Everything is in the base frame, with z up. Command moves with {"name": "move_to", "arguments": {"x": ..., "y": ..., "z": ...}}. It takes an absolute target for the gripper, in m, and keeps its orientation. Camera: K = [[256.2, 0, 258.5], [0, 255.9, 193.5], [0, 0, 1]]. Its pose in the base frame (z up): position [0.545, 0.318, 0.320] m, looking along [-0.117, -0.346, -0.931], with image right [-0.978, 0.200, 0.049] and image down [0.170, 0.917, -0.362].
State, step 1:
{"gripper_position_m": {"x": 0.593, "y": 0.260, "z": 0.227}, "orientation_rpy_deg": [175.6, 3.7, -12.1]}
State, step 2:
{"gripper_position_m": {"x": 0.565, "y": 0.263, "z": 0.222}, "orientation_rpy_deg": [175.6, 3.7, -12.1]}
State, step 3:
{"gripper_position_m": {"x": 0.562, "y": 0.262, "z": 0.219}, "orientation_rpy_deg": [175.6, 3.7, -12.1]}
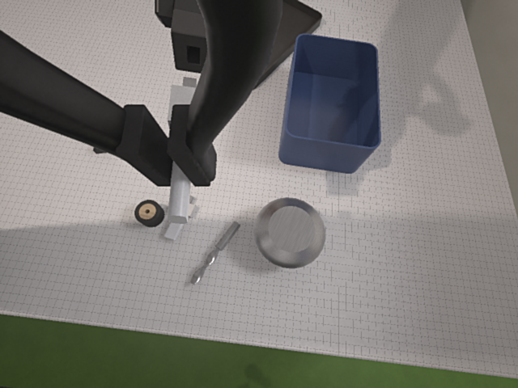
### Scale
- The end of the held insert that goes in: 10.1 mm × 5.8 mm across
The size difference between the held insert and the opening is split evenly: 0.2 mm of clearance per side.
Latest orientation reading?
[175.6, 3.7, -12.1]

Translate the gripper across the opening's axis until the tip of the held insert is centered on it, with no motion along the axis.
{"name": "move_to", "arguments": {"x": 0.562, "y": 0.262, "z": 0.219}}

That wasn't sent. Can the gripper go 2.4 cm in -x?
{"name": "move_to", "arguments": {"x": 0.538, "y": 0.262, "z": 0.219}}
